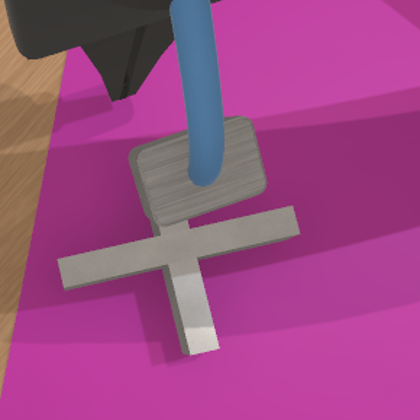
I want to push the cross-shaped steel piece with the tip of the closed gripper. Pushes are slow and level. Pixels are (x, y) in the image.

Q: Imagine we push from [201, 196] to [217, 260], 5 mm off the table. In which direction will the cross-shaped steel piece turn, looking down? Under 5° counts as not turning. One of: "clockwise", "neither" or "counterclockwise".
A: clockwise
